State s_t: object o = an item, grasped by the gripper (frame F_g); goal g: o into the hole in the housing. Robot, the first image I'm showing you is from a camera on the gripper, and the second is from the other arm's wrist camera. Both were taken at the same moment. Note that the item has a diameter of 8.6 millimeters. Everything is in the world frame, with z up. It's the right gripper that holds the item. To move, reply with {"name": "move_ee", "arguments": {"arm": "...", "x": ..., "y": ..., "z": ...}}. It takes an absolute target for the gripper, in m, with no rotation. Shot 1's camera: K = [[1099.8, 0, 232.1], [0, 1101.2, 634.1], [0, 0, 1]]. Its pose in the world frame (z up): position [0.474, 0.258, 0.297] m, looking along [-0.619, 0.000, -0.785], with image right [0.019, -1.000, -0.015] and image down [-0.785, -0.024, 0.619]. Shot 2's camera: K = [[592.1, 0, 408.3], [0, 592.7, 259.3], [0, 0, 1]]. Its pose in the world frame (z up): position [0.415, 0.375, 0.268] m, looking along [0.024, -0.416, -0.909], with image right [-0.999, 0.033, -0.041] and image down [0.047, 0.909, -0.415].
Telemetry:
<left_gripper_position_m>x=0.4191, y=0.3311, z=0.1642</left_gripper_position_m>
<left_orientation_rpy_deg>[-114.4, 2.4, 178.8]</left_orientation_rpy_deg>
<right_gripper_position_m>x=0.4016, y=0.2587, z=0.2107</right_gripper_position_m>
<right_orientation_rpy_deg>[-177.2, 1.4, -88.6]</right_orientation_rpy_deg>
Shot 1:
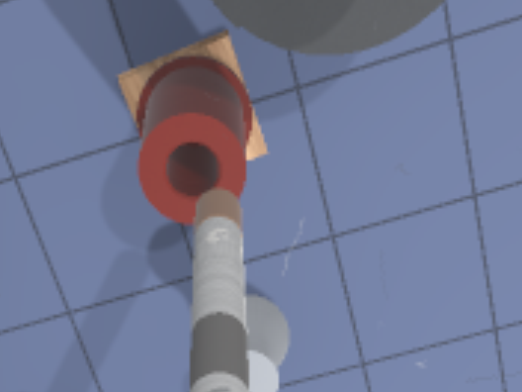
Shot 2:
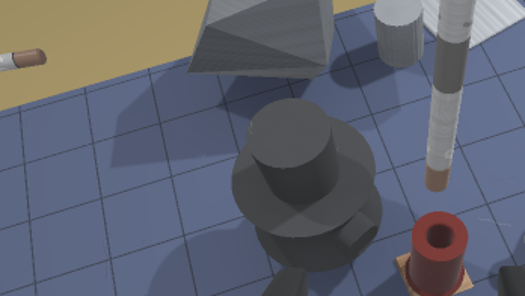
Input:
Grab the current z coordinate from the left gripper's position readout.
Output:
0.1642
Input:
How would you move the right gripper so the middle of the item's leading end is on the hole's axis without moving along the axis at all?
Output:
{"name": "move_ee", "arguments": {"arm": "right", "x": 0.3984, "y": 0.2641, "z": 0.2106}}
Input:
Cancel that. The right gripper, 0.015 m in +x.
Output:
{"name": "move_ee", "arguments": {"arm": "right", "x": 0.4166, "y": 0.2587, "z": 0.2107}}
